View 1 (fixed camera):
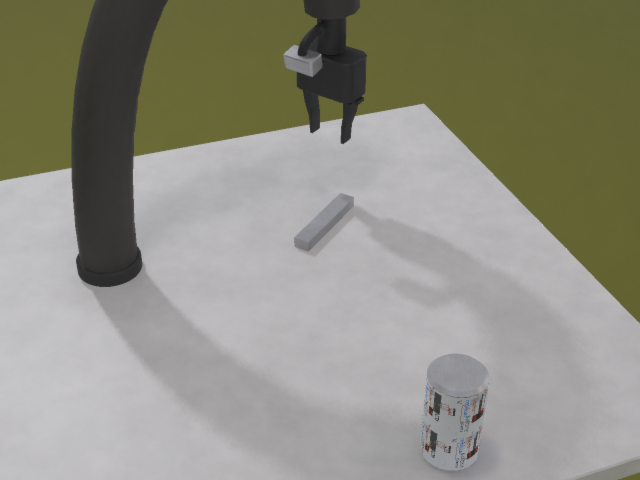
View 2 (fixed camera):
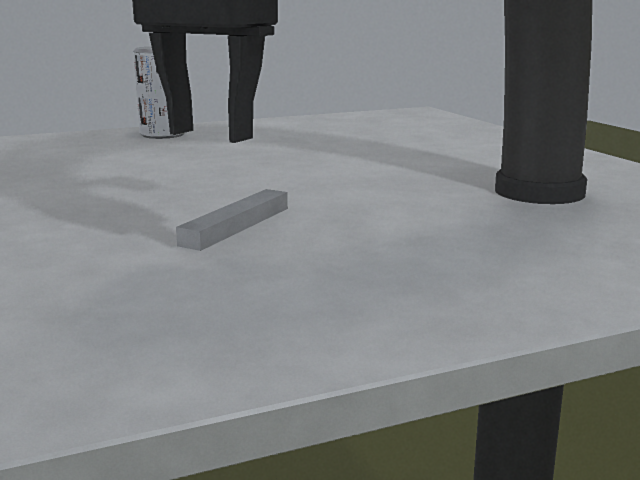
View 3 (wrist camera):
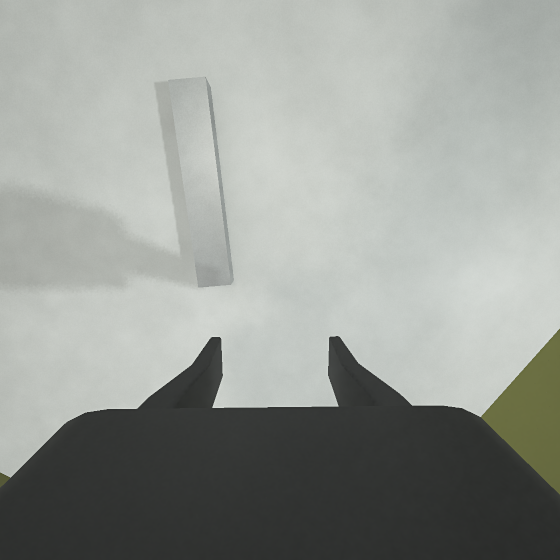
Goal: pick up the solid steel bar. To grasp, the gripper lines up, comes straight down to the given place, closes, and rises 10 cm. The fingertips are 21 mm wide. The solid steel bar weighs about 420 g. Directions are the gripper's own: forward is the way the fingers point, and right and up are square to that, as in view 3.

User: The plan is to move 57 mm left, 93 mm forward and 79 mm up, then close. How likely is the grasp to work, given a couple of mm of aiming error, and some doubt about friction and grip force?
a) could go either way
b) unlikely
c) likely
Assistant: c

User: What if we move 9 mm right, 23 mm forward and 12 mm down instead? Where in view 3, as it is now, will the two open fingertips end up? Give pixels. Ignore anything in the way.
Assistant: [245, 358] and [336, 357]

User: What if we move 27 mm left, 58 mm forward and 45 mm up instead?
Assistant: [191, 250] and [272, 249]

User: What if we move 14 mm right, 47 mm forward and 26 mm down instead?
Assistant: [257, 362] and [335, 361]
